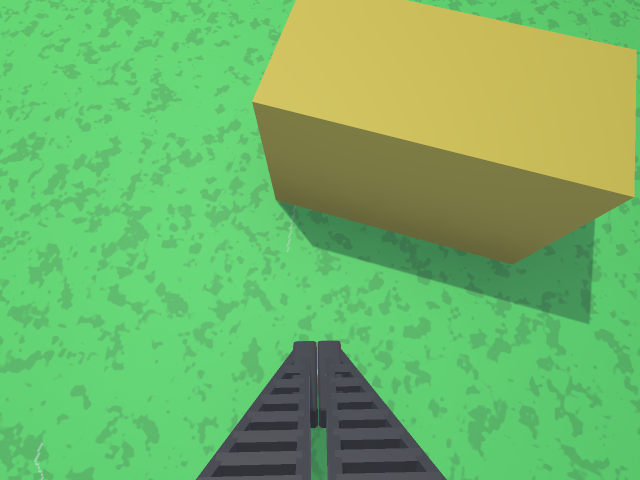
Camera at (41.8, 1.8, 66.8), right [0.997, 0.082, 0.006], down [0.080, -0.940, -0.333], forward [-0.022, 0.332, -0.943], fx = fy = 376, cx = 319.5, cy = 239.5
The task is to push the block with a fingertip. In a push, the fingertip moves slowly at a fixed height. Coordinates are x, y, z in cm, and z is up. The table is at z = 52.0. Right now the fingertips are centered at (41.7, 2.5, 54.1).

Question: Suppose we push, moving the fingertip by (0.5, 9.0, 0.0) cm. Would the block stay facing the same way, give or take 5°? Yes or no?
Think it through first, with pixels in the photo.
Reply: The push goes from (317, 349) to (348, 120).
In the photo, it goes mostly up.
The center of mass is at (421, 139). Projected to the push's height, it's at (415, 154).
The push's line passes left of the center of mass.
Pushing up, left of the center of mass, turns it clockwise.
Answer: No
